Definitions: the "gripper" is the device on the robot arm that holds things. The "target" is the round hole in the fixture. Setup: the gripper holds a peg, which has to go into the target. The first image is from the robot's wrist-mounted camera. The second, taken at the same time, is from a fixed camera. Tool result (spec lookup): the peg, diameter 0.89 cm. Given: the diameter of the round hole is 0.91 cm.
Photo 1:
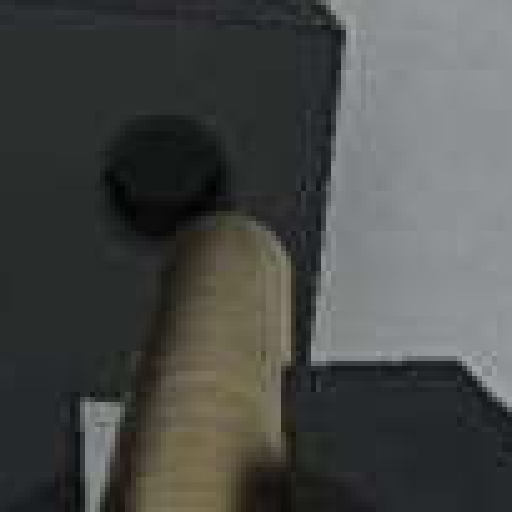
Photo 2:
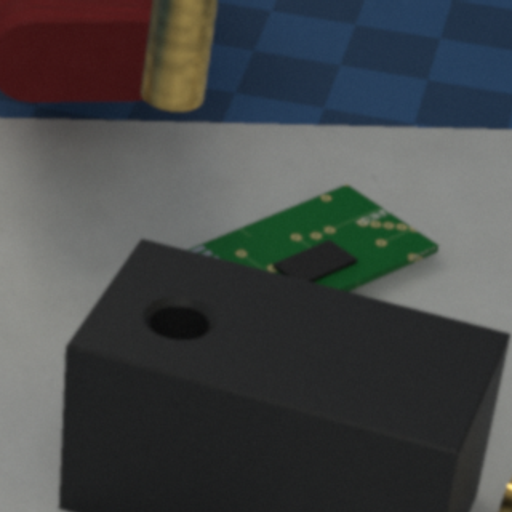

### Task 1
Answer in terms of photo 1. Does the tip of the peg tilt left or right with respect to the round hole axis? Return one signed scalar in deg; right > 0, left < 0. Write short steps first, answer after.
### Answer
Tip at (224, 278)
50 mm back along its center line: (199, 483)
If it were straight, that would be at (250, 462)
The difference has a component of 51.3 px left
At about 20.75 px/mm, that's 51.3 / 20.75 = 2.5 mm
Its rear end leans asin(2.5 / 50) = 3° that way, so its tip points right
=> 3
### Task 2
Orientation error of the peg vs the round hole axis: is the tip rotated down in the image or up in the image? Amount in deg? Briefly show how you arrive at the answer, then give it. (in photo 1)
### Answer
Tip at (224, 278)
50 mm back along its center line: (199, 483)
If it were straight, that would be at (250, 462)
The difference has a component of 21.1 px down in the image
At about 20.12 px/mm, that's 21.1 / 20.12 = 1.0 mm
Its rear end leans asin(1.0 / 50) = 1° that way, so its tip points up in the image
=> Up, 1 degree
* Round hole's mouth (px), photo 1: (163, 185)
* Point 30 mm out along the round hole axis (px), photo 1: (164, 248)
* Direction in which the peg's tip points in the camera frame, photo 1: [-0.02, -0.31, 0.95]
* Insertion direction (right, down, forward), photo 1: [-0.06, -0.29, 0.96]
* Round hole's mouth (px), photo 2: (179, 318)
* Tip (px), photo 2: (172, 95)
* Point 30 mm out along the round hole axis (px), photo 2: (194, 147)
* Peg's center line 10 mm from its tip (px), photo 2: (181, 31)
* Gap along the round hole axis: 37.3 mm
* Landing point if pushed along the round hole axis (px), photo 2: (156, 310)
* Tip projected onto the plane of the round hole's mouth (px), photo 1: (213, 196)
